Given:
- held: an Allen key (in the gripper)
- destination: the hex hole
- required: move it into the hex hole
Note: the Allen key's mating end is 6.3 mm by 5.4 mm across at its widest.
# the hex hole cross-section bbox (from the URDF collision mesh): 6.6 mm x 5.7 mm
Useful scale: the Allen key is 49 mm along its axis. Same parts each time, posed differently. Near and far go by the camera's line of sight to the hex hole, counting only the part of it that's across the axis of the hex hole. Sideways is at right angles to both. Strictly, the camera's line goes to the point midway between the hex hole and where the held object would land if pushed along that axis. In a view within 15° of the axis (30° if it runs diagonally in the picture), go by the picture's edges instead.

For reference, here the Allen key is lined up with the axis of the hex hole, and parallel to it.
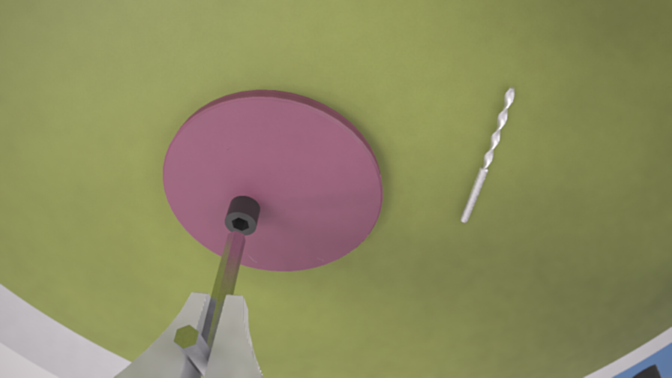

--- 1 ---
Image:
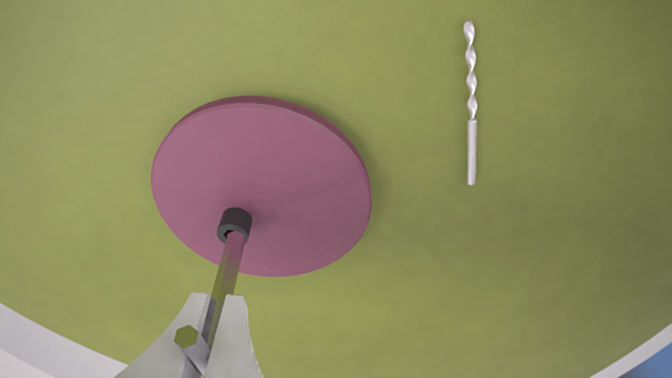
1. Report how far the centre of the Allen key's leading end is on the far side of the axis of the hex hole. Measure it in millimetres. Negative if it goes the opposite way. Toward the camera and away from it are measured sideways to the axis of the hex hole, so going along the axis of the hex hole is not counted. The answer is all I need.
-4

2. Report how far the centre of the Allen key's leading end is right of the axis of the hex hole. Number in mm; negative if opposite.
2
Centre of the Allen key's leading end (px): (237, 236)
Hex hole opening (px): (232, 236)

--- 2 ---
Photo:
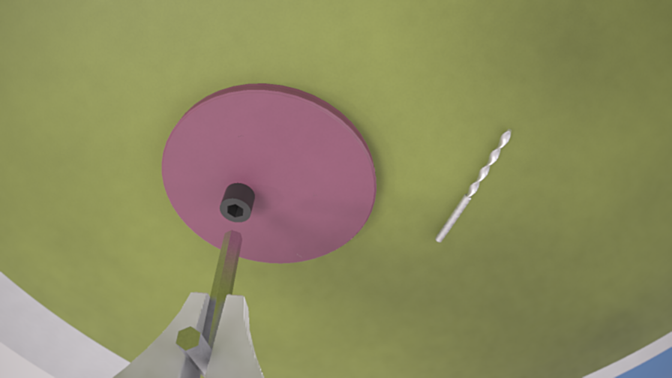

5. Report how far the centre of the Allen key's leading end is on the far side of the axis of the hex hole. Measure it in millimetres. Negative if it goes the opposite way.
2

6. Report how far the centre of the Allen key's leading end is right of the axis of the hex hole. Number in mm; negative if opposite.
2
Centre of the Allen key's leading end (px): (233, 235)
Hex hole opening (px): (235, 210)

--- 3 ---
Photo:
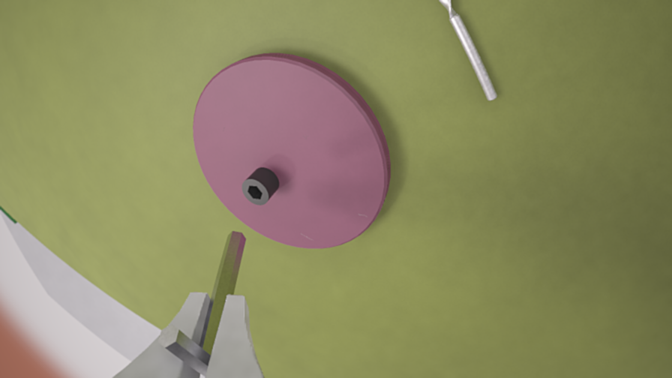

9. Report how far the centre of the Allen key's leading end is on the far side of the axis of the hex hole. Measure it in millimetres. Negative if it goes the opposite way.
2

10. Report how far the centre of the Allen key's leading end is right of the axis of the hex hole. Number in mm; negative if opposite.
5
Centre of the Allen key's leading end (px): (237, 236)
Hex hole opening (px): (254, 192)

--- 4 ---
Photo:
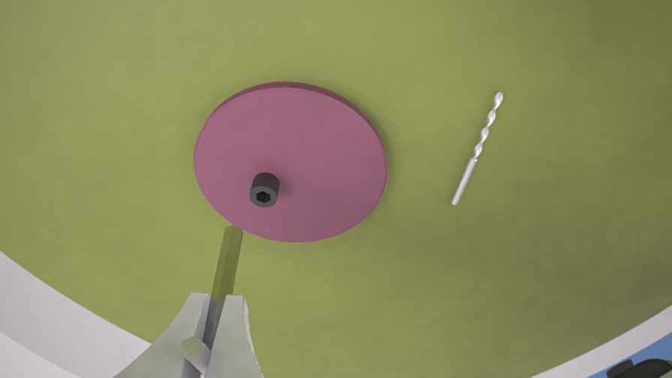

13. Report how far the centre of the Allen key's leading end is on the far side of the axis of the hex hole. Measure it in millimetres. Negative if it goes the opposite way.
-7

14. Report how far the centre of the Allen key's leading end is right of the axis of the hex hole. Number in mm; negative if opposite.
-7
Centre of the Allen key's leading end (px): (234, 230)
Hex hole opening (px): (263, 197)
